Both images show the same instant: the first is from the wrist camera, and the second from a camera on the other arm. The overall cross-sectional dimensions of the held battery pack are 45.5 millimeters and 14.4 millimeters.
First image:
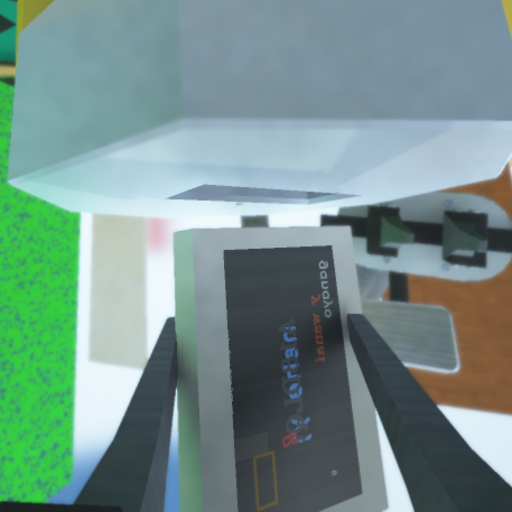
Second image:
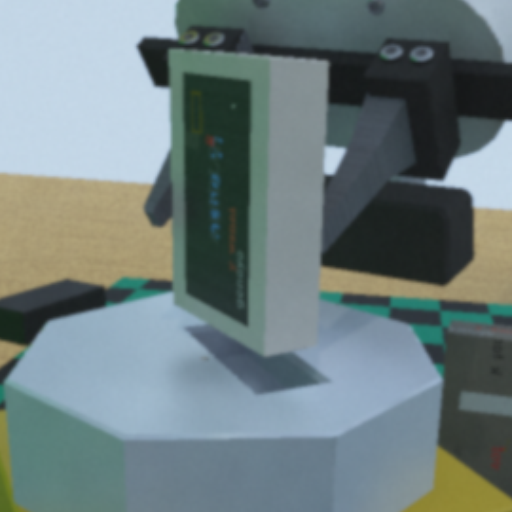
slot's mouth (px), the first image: [268, 197]
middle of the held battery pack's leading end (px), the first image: [263, 228]
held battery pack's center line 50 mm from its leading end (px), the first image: [281, 445]
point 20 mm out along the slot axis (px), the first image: [275, 276]
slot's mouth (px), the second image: [252, 352]
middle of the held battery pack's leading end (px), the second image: [241, 324]
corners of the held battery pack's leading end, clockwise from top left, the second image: [173, 304], [221, 297], [317, 346], [264, 357]
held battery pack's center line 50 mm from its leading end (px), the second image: [243, 120]
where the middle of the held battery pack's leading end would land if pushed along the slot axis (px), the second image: [240, 354]
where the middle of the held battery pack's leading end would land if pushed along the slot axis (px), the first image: [260, 198]

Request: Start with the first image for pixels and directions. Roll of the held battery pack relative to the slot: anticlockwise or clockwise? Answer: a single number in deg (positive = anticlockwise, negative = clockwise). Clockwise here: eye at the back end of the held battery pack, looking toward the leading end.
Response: 8

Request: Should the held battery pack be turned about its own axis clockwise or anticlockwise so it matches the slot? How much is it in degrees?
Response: clockwise, 8 degrees

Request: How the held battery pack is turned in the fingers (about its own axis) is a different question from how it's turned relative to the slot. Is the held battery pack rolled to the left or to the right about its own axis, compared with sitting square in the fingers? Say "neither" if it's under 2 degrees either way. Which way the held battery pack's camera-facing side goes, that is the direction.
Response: right

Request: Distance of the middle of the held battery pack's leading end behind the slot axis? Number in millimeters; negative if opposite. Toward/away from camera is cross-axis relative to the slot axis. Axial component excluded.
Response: 2.3

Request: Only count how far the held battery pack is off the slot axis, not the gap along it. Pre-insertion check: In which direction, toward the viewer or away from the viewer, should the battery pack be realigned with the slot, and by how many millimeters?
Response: Toward the viewer, 2.3 mm
